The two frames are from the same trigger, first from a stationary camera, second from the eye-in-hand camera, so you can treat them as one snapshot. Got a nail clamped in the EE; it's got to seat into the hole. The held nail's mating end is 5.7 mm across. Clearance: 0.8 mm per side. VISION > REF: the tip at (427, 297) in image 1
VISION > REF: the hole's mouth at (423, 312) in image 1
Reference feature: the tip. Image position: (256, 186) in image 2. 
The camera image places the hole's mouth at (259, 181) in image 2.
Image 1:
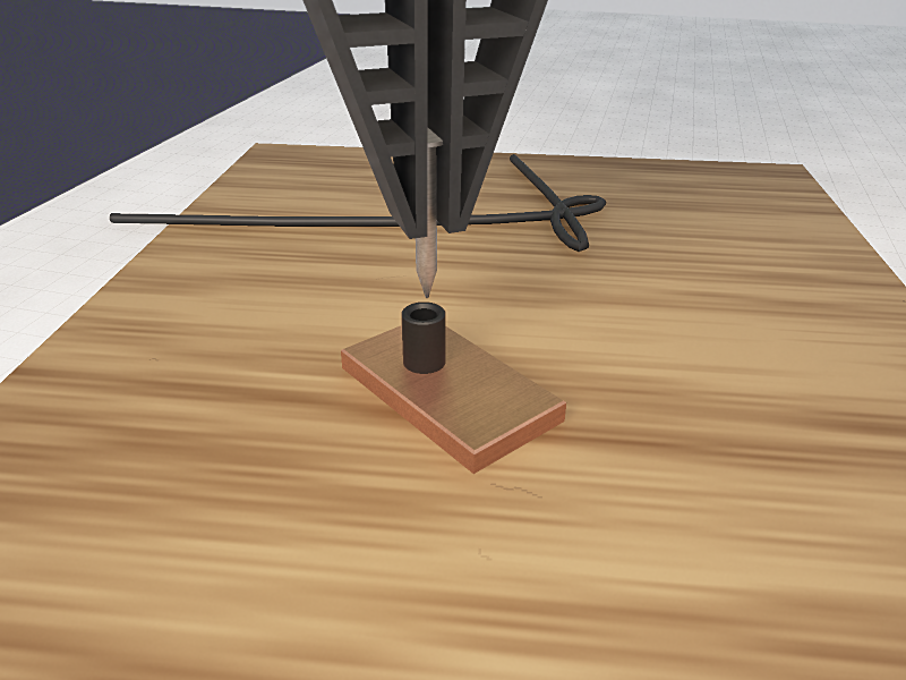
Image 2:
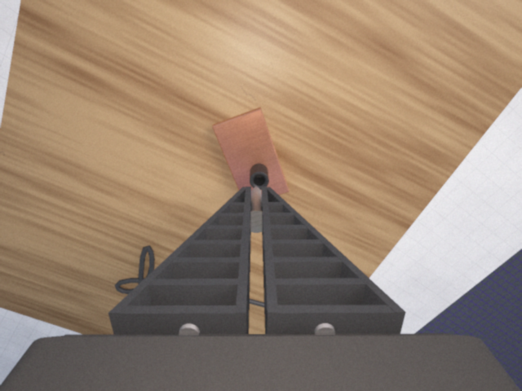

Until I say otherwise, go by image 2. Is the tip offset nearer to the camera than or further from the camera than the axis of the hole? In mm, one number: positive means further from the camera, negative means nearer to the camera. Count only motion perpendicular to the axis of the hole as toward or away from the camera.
2.3

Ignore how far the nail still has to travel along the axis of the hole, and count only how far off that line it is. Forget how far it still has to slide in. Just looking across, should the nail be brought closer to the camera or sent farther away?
closer

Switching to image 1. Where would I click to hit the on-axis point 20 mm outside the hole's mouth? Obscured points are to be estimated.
(422, 244)

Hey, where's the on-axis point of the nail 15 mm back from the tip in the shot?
(426, 247)

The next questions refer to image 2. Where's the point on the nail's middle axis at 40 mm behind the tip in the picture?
(256, 217)

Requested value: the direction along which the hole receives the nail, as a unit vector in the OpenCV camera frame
[0.00, -0.43, 0.90]

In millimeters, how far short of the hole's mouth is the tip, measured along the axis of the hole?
2.9 mm

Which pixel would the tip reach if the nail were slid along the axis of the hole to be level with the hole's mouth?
(256, 184)

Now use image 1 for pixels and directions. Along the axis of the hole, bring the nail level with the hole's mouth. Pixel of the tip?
(427, 306)
